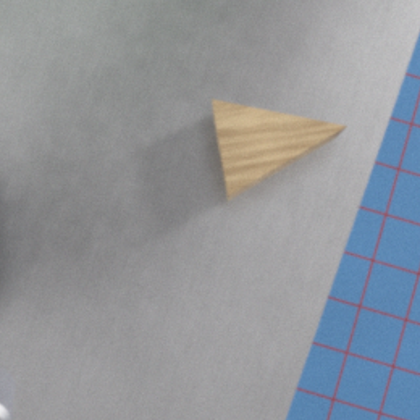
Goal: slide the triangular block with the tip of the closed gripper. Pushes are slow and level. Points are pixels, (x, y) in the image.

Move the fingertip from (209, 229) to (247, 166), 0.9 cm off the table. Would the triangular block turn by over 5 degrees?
No
